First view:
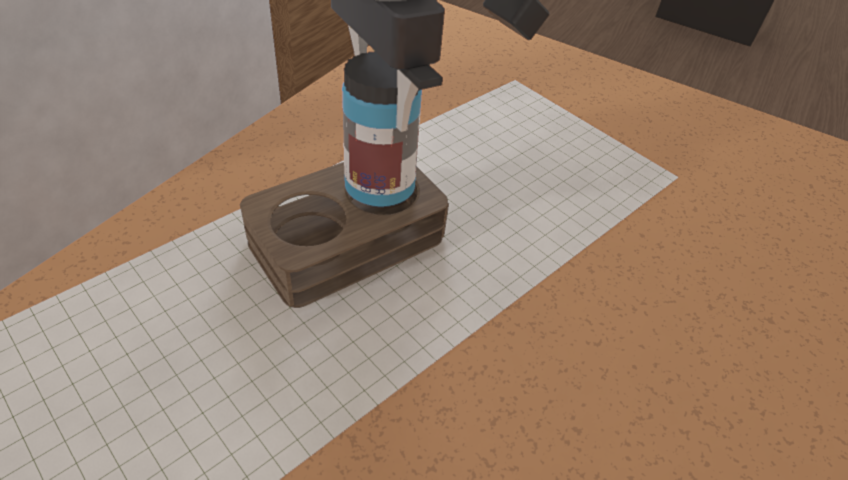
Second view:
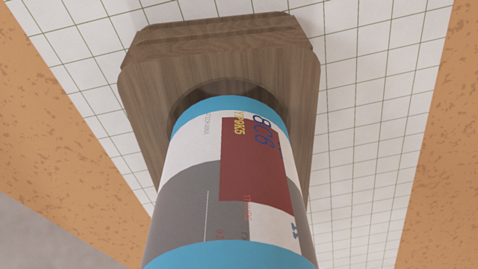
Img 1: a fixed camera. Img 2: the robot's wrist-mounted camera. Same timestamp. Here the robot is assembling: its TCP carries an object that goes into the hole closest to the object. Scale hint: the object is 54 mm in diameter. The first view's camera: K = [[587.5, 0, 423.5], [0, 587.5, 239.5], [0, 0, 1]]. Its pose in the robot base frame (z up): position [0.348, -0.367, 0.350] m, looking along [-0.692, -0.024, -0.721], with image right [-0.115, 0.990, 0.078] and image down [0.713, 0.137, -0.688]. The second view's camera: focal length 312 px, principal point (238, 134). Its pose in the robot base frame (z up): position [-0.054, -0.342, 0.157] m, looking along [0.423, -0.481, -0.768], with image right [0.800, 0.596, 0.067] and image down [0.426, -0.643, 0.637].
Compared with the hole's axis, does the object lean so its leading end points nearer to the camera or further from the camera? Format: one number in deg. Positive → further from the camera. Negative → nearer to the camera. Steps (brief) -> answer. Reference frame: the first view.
Leading end at (379, 185)
50 mm back along its center line: (381, 130)
If it were straight, that would be at (381, 132)
The difference has a component of 2.1 px further from the camera
At about 0.84 px/mm, that's 2.1 / 0.84 = 2.5 mm
Its tail end leans asin(2.5 / 50) = 3° that way, so its leading end points nearer to the camera
So: -3

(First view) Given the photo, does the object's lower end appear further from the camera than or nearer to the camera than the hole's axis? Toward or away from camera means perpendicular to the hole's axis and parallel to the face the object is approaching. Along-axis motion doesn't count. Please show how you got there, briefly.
The first view: leading end at (379, 185), hole at (382, 189)
The second view: leading end at (230, 142), hole at (229, 131)
Let g be the gap along the axis, d the offset away from the first view's camera, and s the offset to the right in the first view
s ≈ -2.1 mm
In the first view it looks 2.9 mm out along the axis: 0.75 g + 0.66 d = 2.9
In the second view it looks 5.0 mm out along the axis: 0.63 g - 0.39 d - 0.67 s = 5.0
Solving: g = 4.9 mm, d = -1.2 mm
So: Nearer

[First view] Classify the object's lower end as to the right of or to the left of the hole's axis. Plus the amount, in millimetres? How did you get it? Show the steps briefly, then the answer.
Leading end at (379, 185), hole at (382, 189)
Gap along the axis ≈ 4.9 mm
Pushed straight in, it lands at (379, 190)
Its miss has a component of 2.7 px to the left
Scale that way ≈ 1.28 px/mm
Offset = 2.7 / 1.28 = 2.1 mm
So: 2.1 mm left
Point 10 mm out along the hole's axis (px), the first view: (382, 179)
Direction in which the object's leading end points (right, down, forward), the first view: [-0.07, 0.72, 0.69]
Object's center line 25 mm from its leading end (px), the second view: (230, 182)
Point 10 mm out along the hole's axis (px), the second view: (230, 145)
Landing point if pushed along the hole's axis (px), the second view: (229, 135)
